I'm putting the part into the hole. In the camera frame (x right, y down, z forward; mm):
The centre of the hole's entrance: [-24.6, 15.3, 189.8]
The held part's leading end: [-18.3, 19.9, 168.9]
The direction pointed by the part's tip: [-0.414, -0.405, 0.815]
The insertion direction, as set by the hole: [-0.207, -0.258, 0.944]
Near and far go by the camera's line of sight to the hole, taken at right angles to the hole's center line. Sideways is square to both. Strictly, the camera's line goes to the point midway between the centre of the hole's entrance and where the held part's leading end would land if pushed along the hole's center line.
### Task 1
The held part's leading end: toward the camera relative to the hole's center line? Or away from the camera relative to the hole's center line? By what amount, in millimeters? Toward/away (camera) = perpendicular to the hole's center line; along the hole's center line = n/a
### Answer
toward, 0.7 mm
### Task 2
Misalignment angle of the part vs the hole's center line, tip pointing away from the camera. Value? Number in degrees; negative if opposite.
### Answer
-12.8
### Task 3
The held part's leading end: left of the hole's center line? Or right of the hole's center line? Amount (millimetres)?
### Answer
right, 2.0 mm
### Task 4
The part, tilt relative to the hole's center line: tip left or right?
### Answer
left
